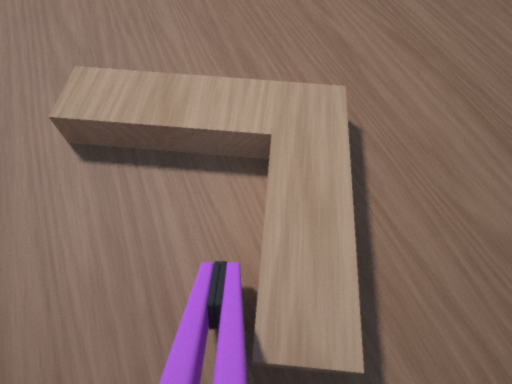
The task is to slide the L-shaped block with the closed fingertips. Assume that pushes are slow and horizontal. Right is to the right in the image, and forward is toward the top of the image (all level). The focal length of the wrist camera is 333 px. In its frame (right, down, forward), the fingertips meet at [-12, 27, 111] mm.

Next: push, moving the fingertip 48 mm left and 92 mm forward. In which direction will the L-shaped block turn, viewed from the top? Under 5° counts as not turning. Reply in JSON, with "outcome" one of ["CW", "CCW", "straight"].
{"outcome": "CW"}
